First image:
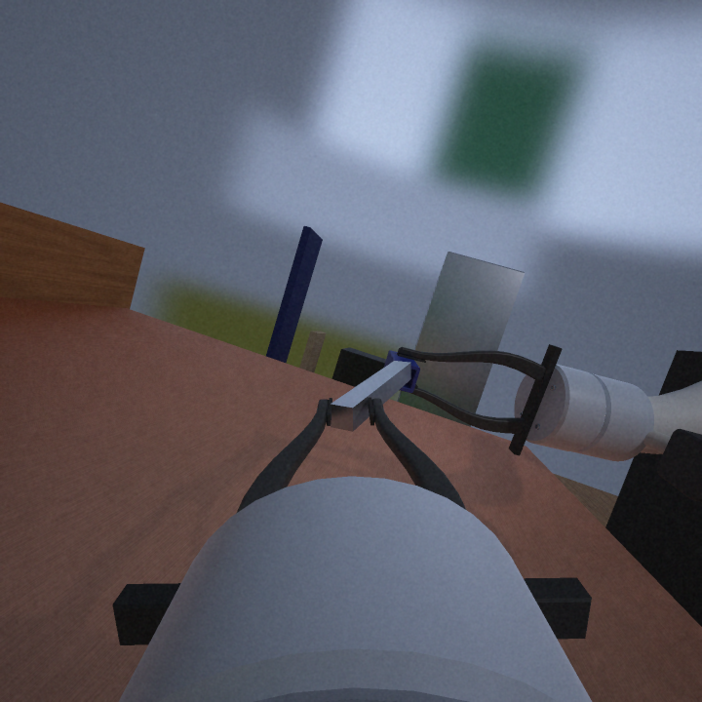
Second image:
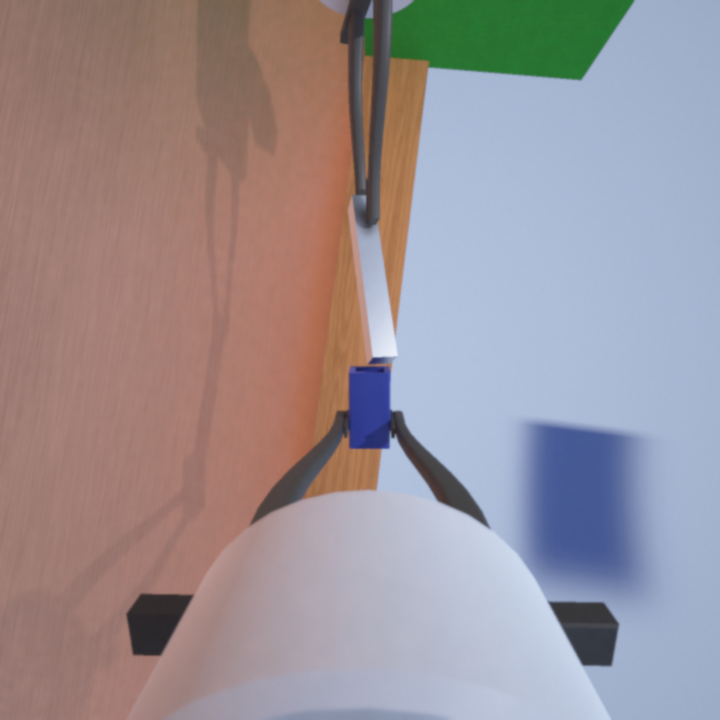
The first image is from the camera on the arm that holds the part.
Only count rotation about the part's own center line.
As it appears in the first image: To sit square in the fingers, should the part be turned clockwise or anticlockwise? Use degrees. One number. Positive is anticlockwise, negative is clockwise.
-0.1
